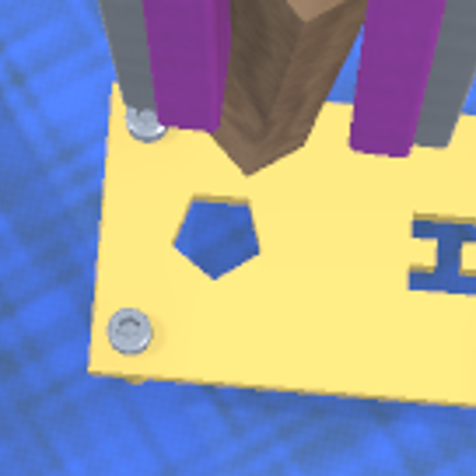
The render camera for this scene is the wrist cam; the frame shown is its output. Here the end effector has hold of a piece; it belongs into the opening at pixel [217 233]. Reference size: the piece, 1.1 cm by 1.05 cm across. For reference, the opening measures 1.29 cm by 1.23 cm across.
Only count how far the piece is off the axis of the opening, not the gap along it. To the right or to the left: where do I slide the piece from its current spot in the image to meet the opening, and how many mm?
To the left, 4.3 mm
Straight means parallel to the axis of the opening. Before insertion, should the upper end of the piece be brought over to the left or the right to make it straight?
left
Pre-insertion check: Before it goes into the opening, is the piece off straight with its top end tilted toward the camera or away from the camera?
Its top end is tilted 17° toward the camera.
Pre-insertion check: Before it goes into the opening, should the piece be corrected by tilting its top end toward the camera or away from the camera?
Its top end should be tilted 17° away from the camera.
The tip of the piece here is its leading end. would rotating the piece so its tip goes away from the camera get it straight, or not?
no
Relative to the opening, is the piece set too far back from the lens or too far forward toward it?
Too far forward toward the lens, 10.7 mm.
